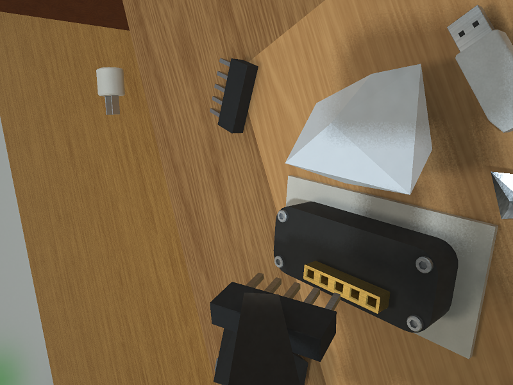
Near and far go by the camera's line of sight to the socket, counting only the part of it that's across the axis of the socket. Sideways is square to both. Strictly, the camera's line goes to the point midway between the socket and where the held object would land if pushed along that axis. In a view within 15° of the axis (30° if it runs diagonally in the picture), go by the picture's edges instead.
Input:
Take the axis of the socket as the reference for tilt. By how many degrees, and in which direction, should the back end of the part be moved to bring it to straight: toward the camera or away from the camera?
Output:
9°, away from the camera
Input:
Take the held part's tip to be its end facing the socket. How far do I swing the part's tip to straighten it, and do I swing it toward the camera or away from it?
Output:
9°, toward the camera
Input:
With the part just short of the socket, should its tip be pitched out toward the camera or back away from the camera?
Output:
Out toward the camera
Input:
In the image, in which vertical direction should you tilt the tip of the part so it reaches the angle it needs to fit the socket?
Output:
Down
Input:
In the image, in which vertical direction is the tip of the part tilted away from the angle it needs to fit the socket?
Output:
Up
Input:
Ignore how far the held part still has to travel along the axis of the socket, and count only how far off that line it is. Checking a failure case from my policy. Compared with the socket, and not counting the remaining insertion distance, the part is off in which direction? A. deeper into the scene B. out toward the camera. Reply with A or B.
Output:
B
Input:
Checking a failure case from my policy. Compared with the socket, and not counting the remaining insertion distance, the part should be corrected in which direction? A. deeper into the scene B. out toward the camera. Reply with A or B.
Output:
A
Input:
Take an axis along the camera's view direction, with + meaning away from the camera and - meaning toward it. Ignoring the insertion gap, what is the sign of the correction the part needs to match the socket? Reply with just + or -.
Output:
+
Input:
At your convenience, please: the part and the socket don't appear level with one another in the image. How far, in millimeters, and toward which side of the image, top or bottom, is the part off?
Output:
Toward the top, 7.2 mm
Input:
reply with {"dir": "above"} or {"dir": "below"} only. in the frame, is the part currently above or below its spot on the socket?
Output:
{"dir": "above"}
